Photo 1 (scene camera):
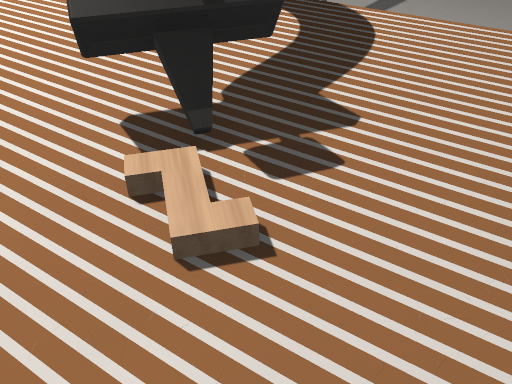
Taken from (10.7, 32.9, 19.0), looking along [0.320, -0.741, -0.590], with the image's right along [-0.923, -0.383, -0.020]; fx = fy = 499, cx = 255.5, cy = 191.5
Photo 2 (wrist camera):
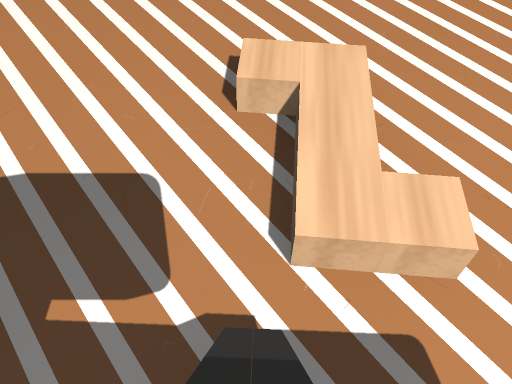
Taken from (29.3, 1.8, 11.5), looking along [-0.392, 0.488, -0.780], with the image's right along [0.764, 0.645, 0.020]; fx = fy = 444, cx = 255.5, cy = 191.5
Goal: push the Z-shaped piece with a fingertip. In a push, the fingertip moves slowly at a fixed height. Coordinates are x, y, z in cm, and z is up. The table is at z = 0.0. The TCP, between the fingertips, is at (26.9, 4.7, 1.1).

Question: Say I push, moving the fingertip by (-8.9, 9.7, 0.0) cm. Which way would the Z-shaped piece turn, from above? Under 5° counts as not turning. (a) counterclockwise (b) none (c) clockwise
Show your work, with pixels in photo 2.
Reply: The push goes from (252, 345) to (241, 34).
In photo 2, it goes mostly up.
The center of mass is at (333, 139). Projected to the push's height, it's at (334, 134).
The push's line passes left of the center of mass.
Pushing up, left of the center of mass, turns it clockwise.
Answer: c

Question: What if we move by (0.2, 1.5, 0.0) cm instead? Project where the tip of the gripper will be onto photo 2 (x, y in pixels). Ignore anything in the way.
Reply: (297, 303)

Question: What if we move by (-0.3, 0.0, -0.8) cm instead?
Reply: (243, 350)

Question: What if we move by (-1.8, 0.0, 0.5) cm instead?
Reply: (196, 290)

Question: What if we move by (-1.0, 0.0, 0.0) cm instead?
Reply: (221, 319)
